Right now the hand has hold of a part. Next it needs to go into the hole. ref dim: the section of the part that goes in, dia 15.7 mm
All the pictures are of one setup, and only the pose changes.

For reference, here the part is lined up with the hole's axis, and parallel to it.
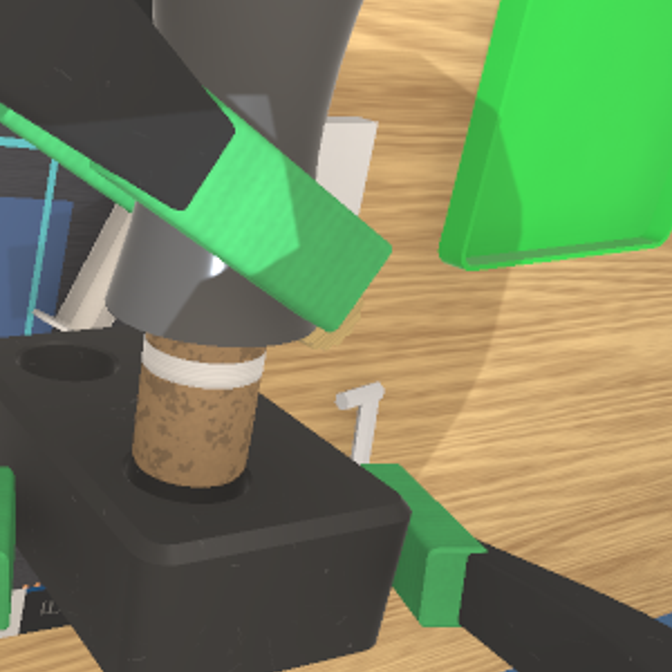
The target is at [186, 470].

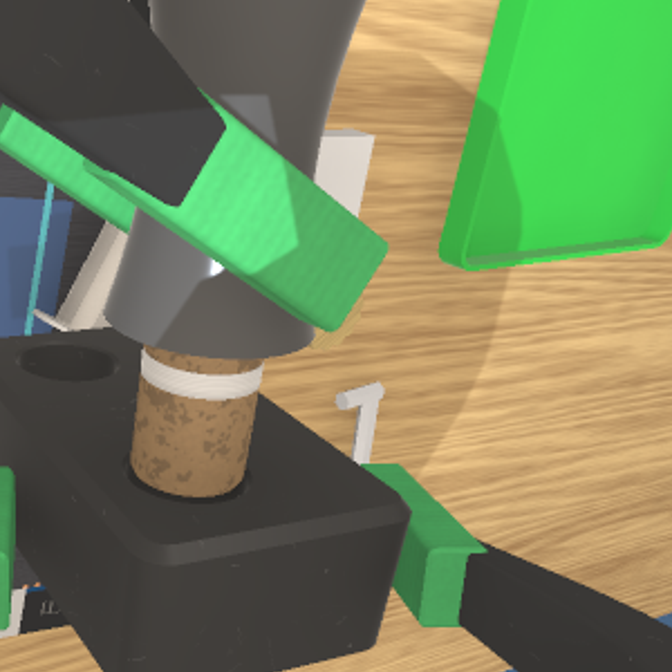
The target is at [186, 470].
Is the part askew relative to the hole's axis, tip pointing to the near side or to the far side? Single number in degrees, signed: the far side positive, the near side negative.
0

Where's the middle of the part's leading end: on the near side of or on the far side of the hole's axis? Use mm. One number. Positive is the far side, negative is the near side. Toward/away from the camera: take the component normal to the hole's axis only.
0.0

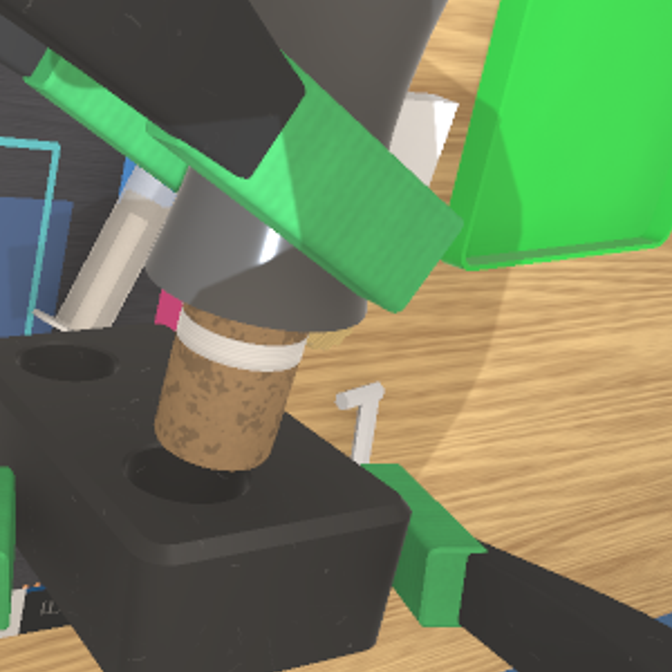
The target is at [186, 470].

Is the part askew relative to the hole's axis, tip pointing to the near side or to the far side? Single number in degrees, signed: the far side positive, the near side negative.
+2

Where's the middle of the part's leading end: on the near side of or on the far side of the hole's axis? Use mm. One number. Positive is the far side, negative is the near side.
-3.6

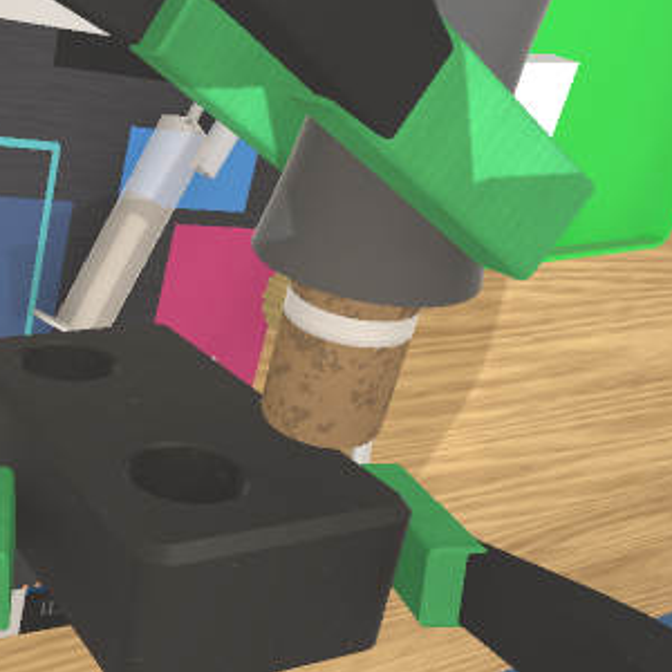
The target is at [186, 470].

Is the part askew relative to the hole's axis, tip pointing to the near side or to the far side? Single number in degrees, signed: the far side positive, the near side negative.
+5

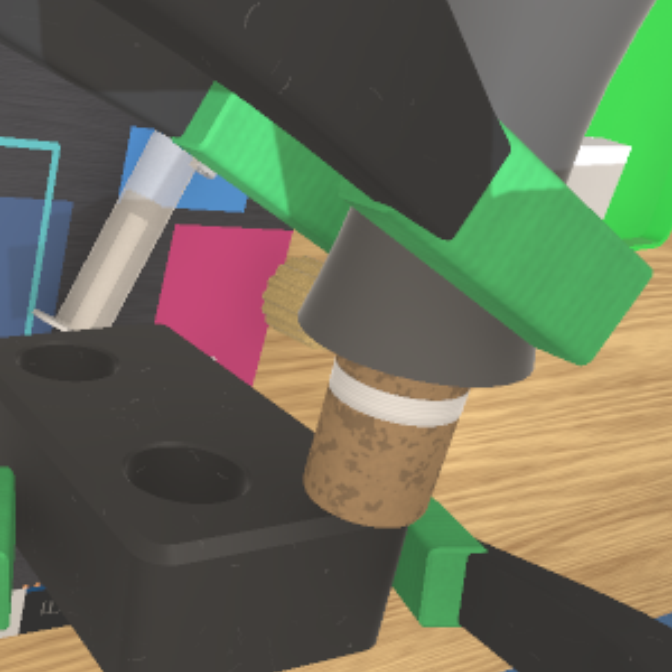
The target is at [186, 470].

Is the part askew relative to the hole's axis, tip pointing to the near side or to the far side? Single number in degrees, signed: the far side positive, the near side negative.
+1

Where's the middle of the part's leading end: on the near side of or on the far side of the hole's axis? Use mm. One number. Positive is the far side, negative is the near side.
-4.4

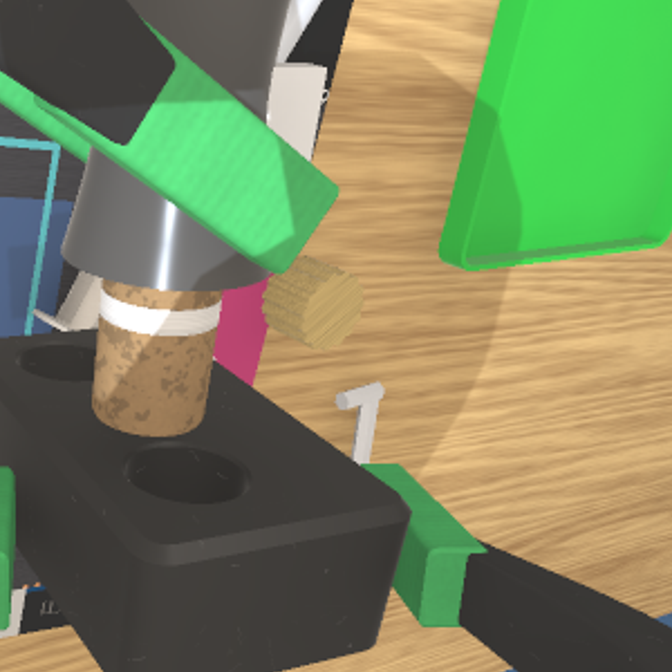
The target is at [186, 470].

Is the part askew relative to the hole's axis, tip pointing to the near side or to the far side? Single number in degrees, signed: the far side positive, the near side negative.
0

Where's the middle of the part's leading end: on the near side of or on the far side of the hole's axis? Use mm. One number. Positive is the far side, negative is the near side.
+3.2

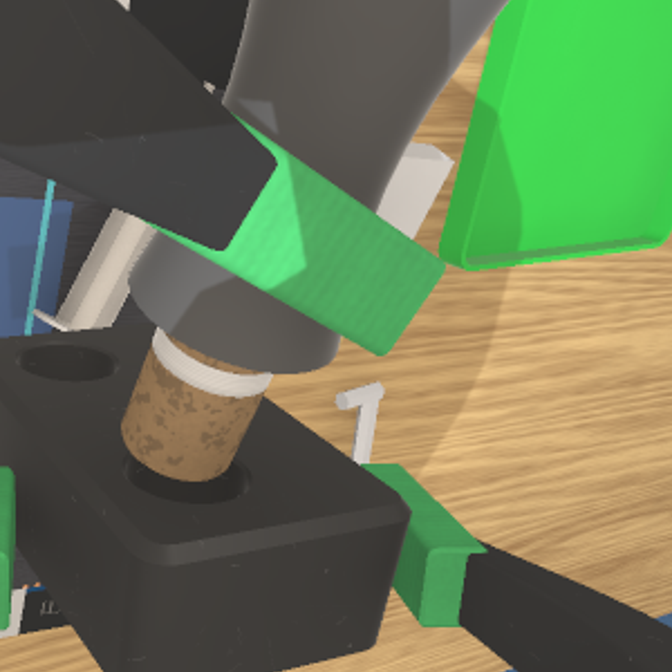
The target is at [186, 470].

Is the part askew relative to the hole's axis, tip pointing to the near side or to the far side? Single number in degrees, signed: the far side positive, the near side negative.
+9

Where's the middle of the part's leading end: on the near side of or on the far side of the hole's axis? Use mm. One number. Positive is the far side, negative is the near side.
-1.4

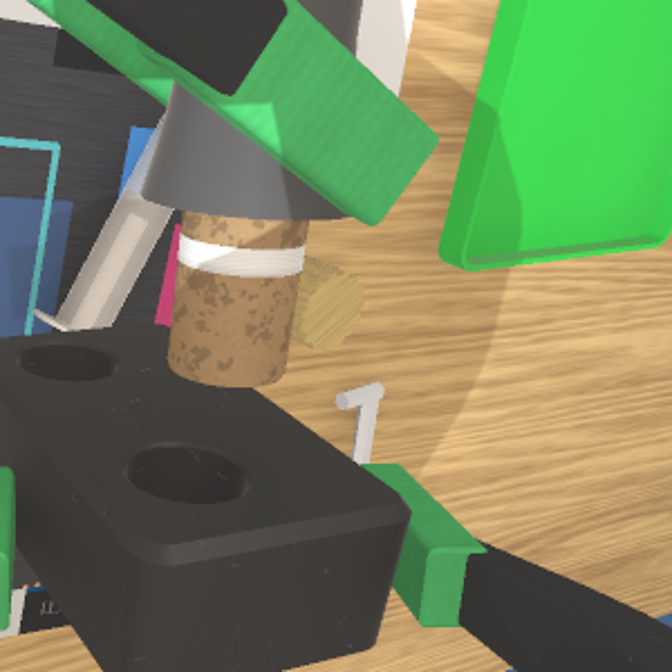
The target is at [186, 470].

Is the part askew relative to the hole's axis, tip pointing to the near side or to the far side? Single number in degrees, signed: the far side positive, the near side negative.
-5

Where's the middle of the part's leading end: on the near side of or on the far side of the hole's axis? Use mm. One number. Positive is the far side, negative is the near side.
+3.3
